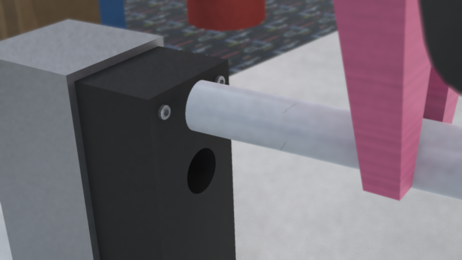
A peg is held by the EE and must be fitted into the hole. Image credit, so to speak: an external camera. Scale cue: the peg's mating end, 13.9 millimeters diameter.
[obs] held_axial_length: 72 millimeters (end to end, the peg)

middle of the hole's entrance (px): (201, 170)
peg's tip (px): (198, 105)
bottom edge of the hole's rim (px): (195, 193)
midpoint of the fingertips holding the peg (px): (406, 171)
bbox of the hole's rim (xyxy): [187, 147, 215, 193]
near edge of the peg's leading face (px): (187, 100)
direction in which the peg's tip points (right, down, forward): [-0.89, -0.21, 0.40]
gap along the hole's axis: 7.7 mm
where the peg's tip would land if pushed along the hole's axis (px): (176, 99)
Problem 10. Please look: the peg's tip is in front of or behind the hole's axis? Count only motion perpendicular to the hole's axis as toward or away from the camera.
in front
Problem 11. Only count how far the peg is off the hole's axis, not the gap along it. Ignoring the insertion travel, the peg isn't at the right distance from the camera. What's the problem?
It's too close to the camera.
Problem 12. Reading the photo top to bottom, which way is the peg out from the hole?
Toward the top
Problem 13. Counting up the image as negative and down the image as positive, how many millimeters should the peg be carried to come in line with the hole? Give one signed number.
+17.8 mm
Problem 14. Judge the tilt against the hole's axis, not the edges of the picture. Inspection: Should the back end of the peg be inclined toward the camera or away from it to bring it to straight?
The back end should be inclined 8° toward the camera.
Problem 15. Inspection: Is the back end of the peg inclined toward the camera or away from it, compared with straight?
The back end is inclined 8° away from the camera.
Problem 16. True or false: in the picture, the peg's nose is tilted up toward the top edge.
False
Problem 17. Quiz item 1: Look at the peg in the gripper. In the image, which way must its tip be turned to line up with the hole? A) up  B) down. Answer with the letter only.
A
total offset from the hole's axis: 28.3 mm
